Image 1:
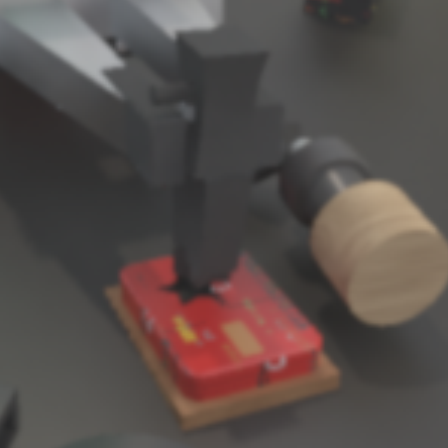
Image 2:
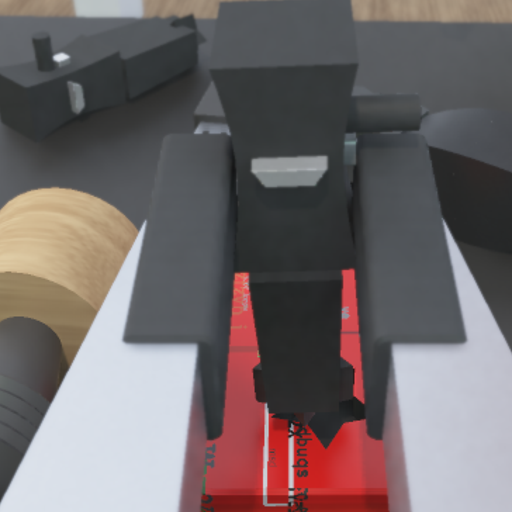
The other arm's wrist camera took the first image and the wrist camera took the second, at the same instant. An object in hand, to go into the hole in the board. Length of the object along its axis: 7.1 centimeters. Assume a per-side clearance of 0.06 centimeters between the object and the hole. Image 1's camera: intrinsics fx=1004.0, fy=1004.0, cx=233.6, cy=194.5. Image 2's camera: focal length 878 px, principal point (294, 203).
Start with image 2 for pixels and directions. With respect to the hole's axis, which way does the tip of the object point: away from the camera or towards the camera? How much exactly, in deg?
towards, 0.9°

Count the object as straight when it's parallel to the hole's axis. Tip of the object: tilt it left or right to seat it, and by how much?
Left by 2.0°

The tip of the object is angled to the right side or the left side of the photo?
It is angled to the right side.
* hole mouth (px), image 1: (190, 287)
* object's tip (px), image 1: (202, 273)
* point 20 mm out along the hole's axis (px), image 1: (192, 228)
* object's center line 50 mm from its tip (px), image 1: (215, 116)
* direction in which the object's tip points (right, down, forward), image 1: [-0.08, 0.88, 0.47]
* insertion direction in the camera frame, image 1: [-0.04, 0.88, 0.47]
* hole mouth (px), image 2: (324, 402)
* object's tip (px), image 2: (304, 389)
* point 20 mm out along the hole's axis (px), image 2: (326, 327)
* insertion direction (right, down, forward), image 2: [0.01, 0.78, 0.62]
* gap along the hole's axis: 4 mm
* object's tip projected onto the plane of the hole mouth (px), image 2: (304, 403)
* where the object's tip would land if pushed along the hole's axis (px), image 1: (202, 285)

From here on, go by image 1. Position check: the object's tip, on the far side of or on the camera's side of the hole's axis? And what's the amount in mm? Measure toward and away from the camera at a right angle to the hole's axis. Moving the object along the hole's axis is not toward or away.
far side, 2 mm

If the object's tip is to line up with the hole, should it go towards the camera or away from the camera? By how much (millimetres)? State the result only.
towards, 2 mm
